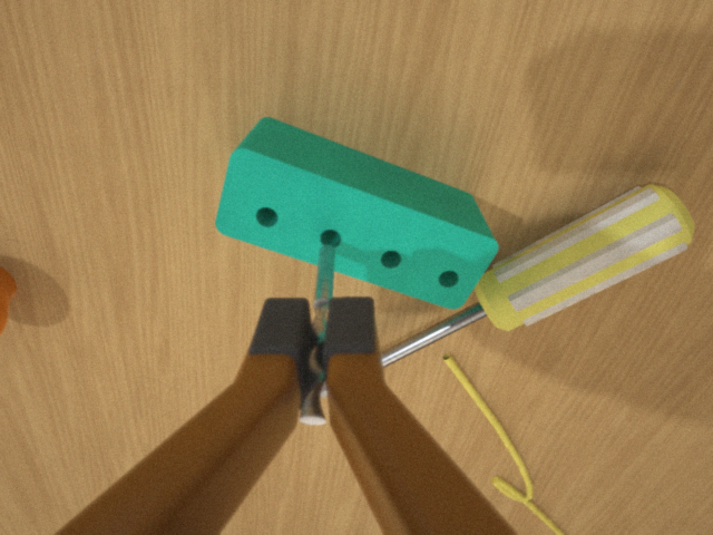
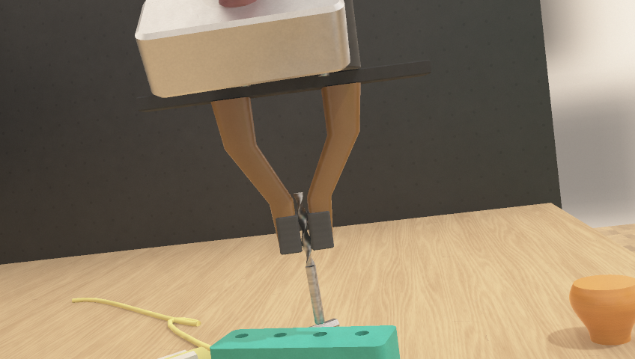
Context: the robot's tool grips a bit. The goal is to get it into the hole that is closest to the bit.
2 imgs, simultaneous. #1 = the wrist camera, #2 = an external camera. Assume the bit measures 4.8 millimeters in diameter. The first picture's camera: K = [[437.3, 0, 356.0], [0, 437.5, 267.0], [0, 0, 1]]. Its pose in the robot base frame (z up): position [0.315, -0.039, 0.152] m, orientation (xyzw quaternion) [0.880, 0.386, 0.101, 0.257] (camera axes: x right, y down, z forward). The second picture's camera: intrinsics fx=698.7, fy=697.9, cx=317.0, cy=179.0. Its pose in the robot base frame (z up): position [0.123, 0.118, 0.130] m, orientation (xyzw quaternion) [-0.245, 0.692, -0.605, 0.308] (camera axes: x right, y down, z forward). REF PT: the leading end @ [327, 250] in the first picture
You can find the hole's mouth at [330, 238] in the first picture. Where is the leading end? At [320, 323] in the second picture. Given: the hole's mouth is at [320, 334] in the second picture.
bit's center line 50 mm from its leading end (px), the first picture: [316, 377]
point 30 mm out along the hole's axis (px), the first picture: [321, 297]
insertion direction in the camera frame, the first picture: [0.02, -0.53, 0.85]
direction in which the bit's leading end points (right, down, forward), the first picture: [-0.01, -0.53, 0.85]
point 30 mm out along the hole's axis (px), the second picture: [311, 269]
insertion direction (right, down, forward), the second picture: [0.13, 0.99, 0.08]
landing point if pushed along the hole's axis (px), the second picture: [321, 333]
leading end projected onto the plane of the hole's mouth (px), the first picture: [328, 243]

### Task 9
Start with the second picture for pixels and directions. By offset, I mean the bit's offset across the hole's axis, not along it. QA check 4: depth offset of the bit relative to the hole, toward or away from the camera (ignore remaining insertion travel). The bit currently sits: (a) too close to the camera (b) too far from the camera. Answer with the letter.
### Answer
b

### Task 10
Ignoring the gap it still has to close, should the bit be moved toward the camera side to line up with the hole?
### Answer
Yes

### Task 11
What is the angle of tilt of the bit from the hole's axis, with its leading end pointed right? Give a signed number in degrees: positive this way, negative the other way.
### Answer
2

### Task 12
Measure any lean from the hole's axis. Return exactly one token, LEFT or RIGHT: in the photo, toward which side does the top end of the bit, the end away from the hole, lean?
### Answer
LEFT

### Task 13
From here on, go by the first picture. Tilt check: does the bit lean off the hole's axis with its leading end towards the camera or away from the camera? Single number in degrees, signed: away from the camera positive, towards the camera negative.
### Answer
0

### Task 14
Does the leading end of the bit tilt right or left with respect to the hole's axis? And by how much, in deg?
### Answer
left, 2°

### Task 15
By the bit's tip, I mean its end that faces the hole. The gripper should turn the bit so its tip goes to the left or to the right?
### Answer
So the tip goes to the right.
